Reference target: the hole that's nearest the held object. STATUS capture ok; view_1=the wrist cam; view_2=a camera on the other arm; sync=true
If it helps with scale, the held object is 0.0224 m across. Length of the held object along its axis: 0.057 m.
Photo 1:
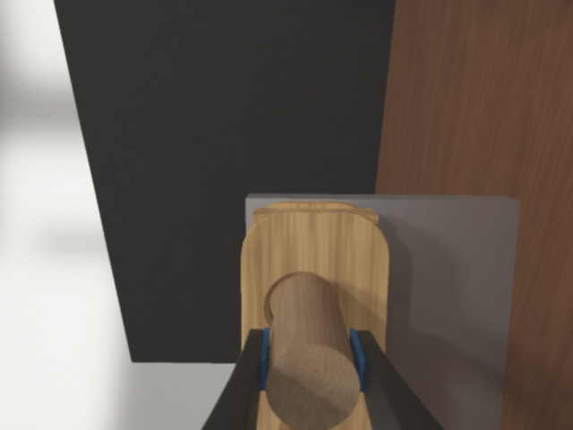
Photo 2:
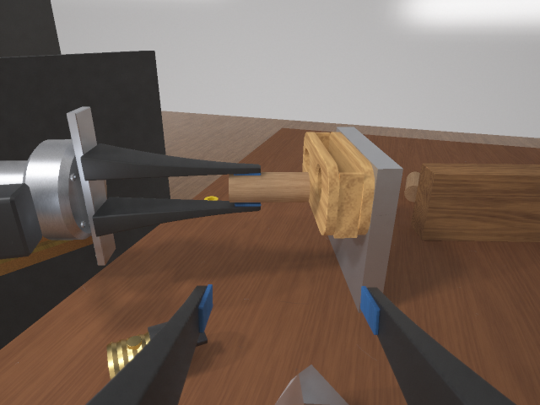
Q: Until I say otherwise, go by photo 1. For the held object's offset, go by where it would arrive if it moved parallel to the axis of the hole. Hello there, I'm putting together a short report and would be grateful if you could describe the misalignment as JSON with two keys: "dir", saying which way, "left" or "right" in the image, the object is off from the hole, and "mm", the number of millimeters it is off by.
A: {"dir": "right", "mm": 1.8}
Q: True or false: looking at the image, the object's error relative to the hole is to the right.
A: True
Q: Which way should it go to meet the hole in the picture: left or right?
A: Left
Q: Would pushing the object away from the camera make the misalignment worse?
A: No
